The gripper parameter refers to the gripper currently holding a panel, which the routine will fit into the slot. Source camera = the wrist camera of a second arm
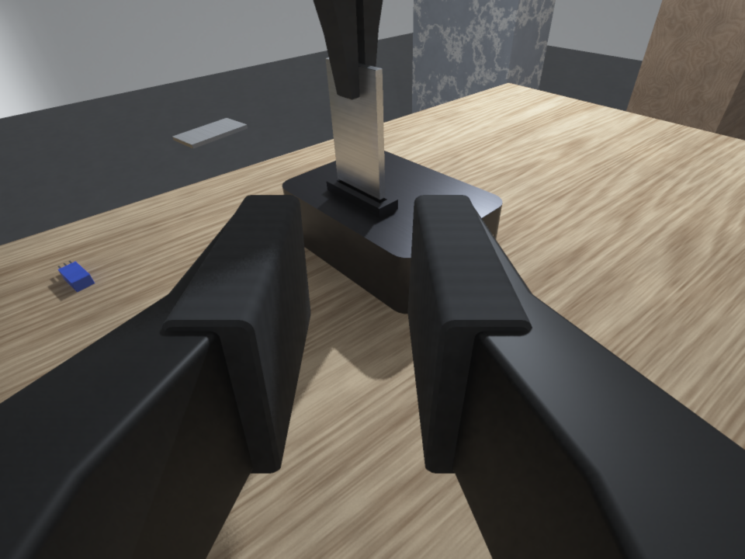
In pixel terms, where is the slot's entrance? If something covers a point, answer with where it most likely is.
[360, 189]
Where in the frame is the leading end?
[360, 187]
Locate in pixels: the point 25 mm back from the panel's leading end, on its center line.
[358, 148]
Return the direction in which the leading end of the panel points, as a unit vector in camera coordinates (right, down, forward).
[0.04, 0.77, 0.63]
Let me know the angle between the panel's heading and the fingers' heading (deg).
0°
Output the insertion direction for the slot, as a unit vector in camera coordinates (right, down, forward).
[0.04, 0.77, 0.64]
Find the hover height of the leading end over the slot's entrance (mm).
2 mm
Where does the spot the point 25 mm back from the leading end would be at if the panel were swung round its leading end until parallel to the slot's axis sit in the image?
[357, 149]
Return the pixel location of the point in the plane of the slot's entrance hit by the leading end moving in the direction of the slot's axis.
[360, 189]
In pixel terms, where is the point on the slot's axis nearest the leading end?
[360, 187]
